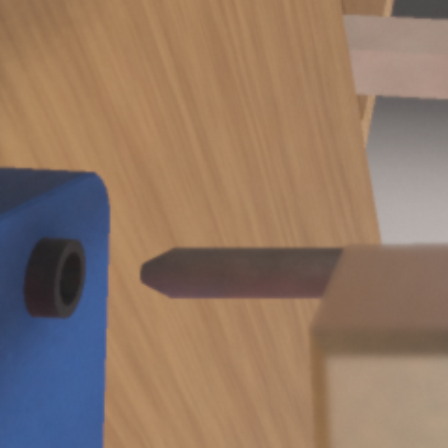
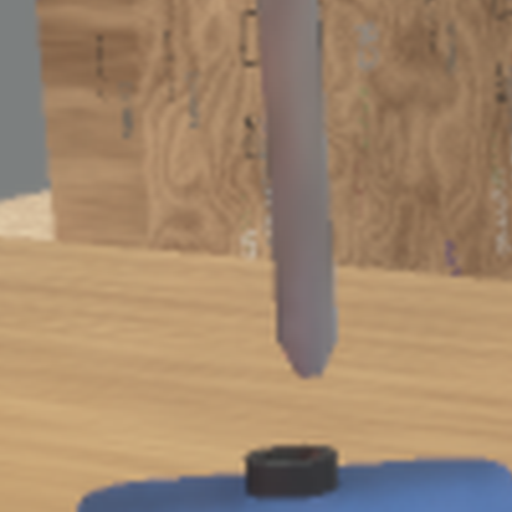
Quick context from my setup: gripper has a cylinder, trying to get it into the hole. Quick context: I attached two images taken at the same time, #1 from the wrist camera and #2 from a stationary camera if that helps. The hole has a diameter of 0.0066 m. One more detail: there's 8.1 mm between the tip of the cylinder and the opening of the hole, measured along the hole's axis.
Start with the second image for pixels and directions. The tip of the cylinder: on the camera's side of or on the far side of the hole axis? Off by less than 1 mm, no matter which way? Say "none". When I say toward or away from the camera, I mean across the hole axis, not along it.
none
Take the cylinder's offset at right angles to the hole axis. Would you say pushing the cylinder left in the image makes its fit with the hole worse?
No
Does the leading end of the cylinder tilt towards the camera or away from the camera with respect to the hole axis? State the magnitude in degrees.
towards, 3°
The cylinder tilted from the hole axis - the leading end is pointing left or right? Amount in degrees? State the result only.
0°
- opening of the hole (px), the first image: (70, 278)
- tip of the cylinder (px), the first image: (143, 273)
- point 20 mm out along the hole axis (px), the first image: (232, 287)
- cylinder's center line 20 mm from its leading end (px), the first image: (303, 272)
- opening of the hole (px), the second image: (290, 454)
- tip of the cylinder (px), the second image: (310, 375)
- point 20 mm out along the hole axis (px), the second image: (278, 265)
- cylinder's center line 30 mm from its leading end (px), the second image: (292, 87)
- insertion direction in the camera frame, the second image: [0.05, 0.98, 0.20]
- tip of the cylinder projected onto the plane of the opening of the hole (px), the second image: (315, 451)
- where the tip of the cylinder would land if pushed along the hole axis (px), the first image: (79, 269)
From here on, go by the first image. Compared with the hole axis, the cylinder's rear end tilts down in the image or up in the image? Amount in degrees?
up, 3°
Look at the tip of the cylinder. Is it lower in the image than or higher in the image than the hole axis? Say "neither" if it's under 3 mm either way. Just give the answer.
neither
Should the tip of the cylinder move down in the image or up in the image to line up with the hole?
down
